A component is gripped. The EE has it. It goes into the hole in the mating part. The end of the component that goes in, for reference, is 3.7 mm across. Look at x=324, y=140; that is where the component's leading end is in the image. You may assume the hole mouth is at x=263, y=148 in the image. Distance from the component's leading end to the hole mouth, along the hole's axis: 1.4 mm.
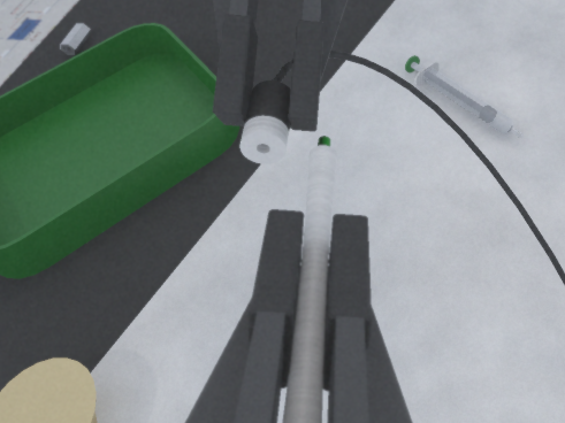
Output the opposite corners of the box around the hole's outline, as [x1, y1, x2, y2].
[256, 143, 270, 153]

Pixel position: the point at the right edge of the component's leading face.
x=330, y=140

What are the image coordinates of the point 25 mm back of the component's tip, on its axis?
x=319, y=210

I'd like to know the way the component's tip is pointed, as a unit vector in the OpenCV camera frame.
[0.02, -0.65, 0.76]

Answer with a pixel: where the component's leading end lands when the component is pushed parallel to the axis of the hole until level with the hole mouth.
x=324, y=136

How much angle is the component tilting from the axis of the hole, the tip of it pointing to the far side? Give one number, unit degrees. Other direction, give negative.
1

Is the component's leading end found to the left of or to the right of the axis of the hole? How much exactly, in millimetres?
17 mm right

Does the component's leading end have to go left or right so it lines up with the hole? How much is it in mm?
17 mm left

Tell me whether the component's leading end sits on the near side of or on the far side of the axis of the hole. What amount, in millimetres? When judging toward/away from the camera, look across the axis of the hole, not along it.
8 mm to the near side
